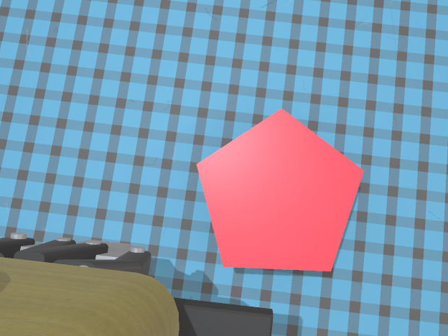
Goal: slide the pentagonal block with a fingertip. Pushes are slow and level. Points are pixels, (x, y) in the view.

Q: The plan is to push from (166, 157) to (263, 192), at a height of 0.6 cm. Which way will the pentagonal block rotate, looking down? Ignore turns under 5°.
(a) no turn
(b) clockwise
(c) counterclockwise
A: a
